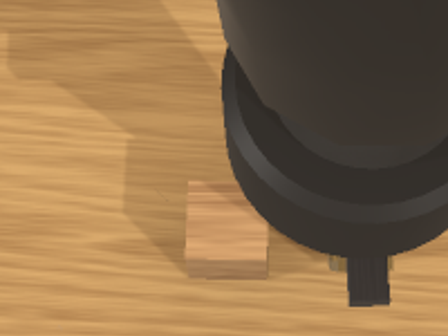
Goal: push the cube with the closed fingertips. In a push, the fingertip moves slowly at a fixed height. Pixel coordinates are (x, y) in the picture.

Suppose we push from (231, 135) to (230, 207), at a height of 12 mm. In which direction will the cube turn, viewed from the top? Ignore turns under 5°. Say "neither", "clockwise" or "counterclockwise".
neither
